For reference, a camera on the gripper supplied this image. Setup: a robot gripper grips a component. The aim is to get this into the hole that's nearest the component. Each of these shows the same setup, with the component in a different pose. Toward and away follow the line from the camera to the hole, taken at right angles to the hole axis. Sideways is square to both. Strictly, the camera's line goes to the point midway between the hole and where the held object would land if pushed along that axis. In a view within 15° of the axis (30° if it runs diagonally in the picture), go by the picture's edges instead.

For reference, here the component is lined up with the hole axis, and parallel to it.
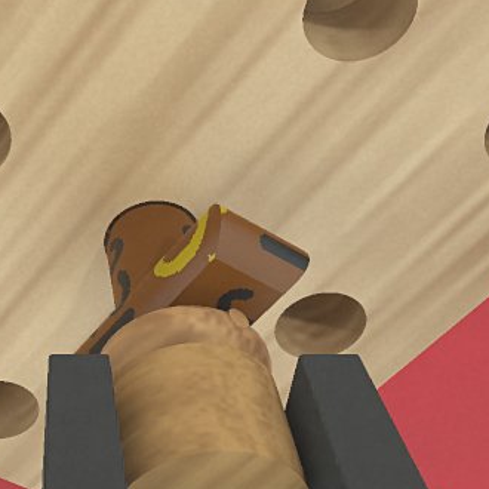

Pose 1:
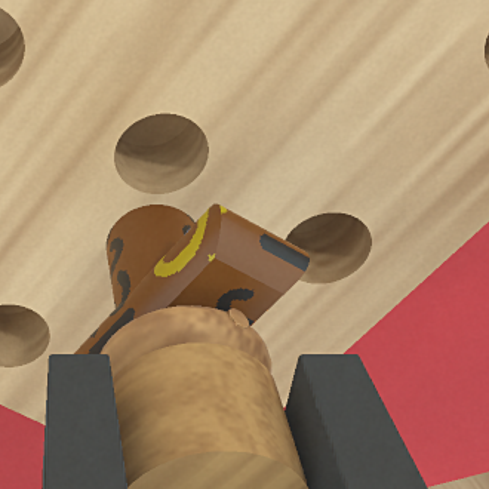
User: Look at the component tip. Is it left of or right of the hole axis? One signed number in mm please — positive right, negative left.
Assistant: -4.6
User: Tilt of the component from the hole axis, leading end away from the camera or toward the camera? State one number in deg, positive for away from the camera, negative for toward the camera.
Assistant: -2
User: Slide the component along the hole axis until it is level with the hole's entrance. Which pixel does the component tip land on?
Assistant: (144, 199)

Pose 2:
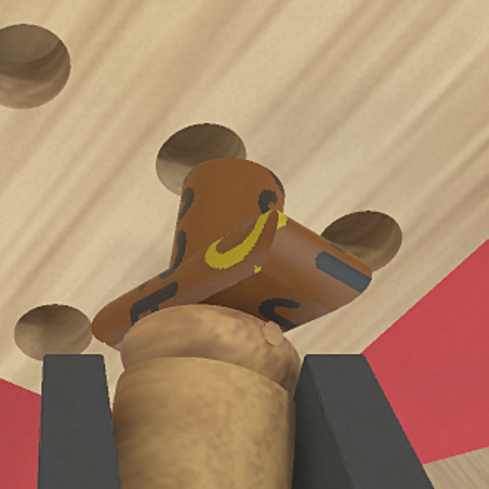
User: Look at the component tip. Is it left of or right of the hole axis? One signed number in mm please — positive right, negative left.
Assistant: 3.8
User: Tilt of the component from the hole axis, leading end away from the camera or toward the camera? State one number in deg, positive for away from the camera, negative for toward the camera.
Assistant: -12
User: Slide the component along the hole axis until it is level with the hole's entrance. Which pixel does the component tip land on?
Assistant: (209, 118)

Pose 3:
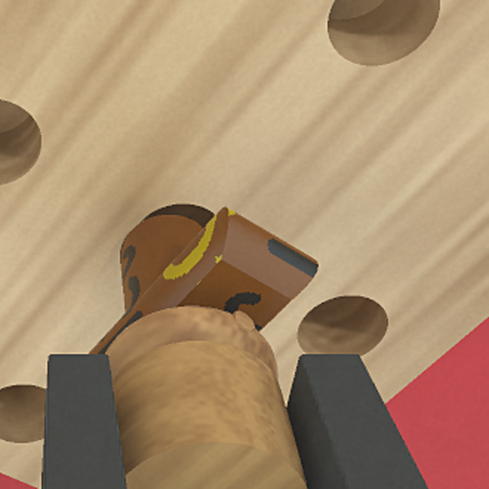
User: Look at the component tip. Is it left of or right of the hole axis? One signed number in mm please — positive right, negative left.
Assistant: -2.2
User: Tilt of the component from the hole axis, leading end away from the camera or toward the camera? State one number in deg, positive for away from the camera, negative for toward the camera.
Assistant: 3
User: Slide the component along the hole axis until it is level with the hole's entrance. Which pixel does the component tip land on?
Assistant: (164, 242)

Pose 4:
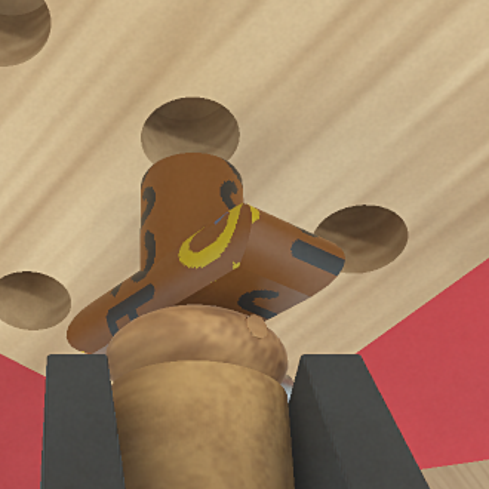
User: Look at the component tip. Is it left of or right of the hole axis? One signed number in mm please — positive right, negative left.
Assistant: -0.2
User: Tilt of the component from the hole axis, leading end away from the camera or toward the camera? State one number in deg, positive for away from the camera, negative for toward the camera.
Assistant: -15
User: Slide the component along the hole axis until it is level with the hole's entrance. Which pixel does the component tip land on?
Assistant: (188, 137)

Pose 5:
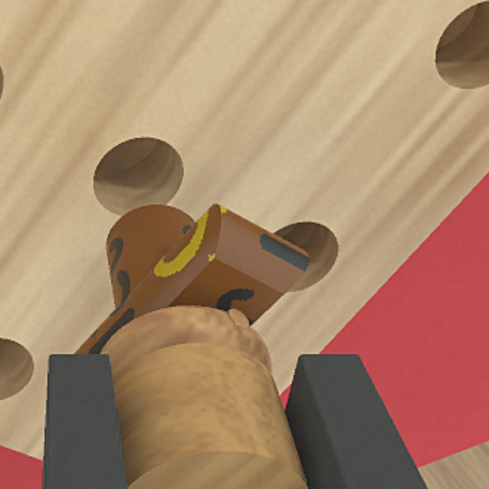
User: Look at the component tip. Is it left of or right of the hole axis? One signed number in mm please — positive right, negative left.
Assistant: -2.3
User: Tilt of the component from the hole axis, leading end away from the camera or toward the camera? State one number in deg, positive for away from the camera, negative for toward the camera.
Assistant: -1
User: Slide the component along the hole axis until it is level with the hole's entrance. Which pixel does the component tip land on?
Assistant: (134, 200)
